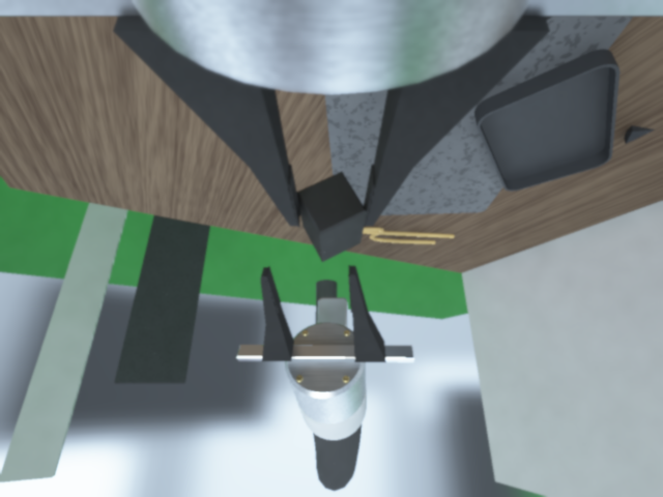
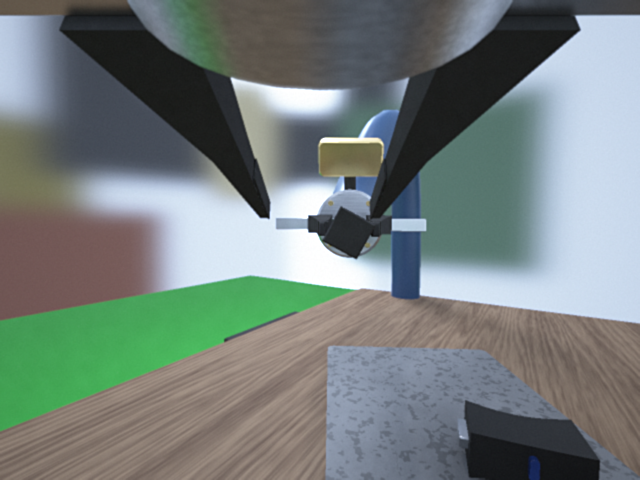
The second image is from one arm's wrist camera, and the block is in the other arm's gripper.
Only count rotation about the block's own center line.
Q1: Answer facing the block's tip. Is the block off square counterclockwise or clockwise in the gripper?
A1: Clockwise

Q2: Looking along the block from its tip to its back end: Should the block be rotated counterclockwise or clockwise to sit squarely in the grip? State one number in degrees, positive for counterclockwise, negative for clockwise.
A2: 28

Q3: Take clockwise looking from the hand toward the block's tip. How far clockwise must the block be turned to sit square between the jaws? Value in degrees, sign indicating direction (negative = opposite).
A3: 28
